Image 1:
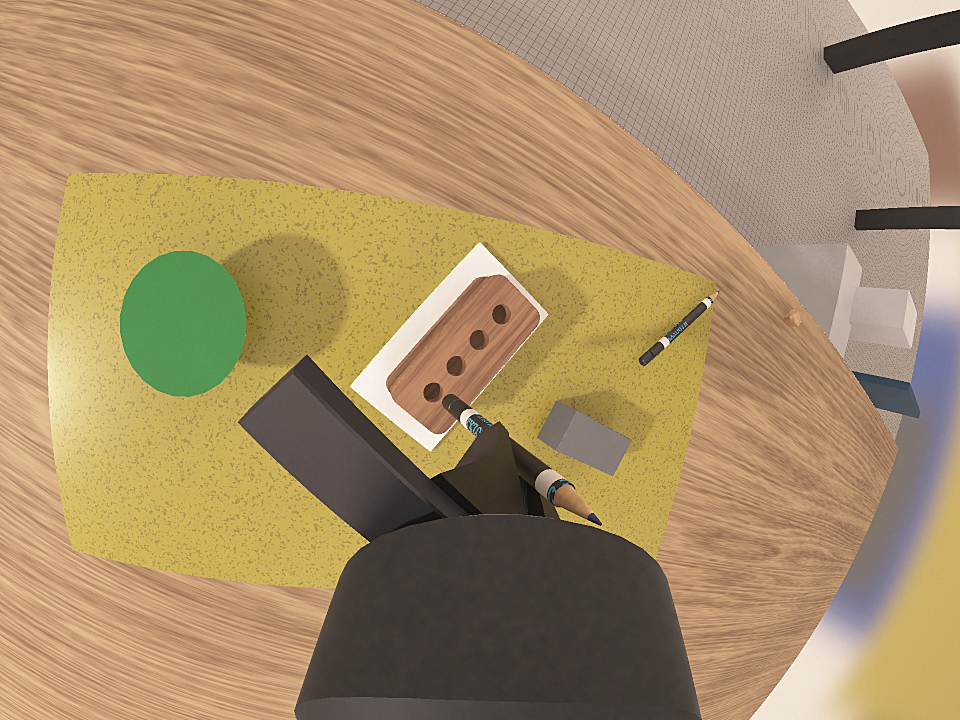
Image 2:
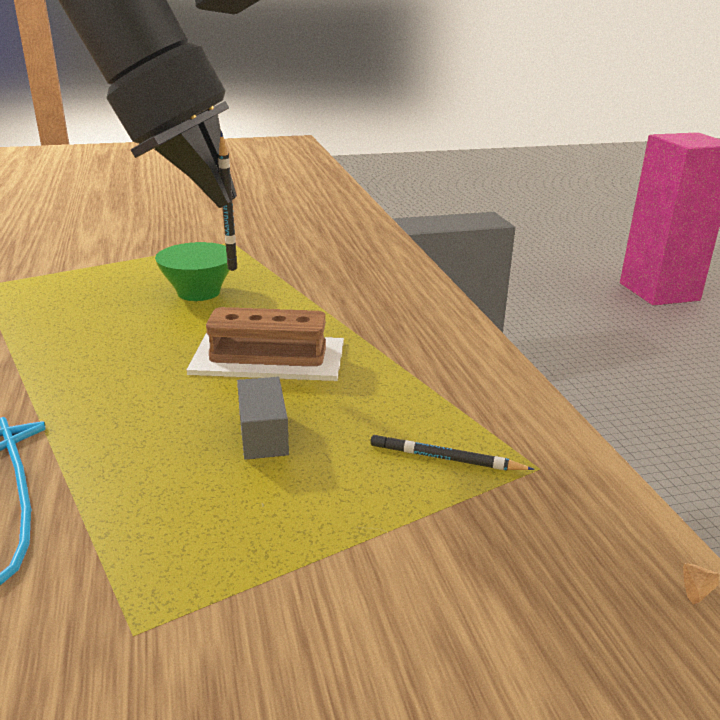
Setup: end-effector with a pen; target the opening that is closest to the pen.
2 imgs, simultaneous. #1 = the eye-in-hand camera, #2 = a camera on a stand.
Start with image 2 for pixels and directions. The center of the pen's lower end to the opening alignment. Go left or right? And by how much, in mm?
3.2 mm left
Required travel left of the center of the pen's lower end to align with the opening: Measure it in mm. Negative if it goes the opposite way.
3.2
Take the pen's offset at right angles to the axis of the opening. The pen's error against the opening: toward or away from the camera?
Away
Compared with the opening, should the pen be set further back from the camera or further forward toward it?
Further forward
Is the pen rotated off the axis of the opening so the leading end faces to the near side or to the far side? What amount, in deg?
6° to the far side
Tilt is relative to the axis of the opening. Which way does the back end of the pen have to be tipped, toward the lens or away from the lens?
Away from the lens
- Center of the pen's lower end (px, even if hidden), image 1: (449, 401)
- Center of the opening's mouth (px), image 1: (433, 392)
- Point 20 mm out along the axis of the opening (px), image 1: (442, 401)
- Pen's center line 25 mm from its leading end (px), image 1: (471, 419)
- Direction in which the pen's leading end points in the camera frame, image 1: [-0.40, -0.20, 0.89]
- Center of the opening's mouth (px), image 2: (231, 316)
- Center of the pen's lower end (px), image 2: (232, 269)
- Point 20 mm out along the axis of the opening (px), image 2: (230, 292)
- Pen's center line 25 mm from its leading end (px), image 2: (230, 238)
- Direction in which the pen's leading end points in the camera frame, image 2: [-0.02, 0.82, 0.58]
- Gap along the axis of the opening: 37.9 mm
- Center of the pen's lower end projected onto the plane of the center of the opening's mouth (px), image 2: (235, 315)
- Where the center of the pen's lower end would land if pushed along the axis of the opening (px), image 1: (431, 384)
